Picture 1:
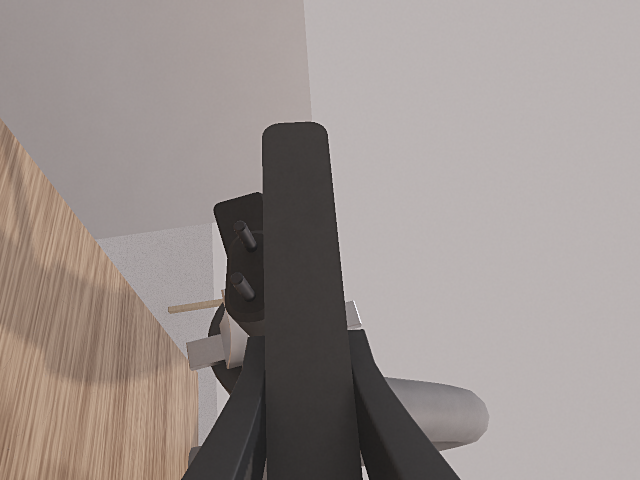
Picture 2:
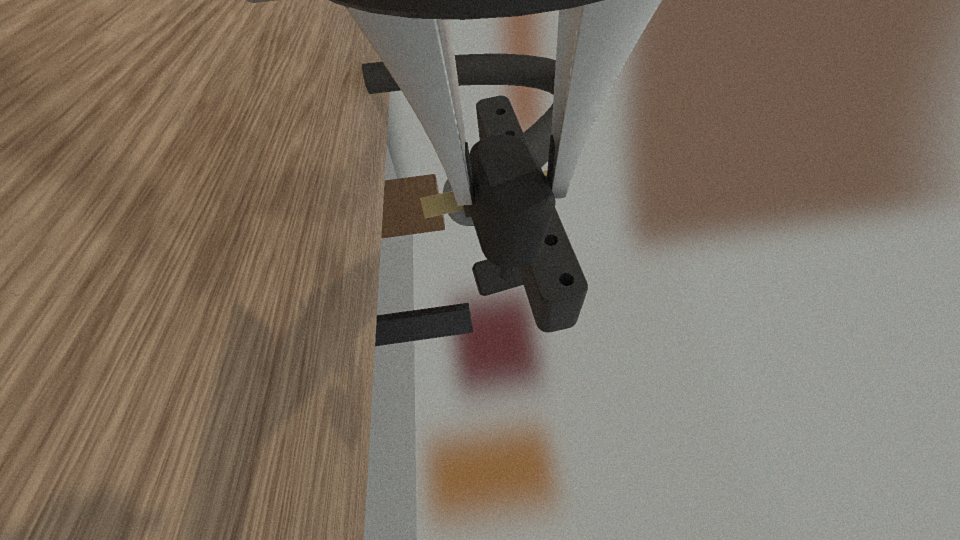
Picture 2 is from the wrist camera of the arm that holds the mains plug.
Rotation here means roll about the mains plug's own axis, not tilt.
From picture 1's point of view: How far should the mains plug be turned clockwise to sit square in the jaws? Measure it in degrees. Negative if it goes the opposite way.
-13.6
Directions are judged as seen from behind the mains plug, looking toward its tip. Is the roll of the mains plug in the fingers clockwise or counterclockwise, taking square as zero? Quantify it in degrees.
13.6 degrees counterclockwise
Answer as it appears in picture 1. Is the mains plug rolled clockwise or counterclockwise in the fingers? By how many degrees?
13.6 degrees clockwise
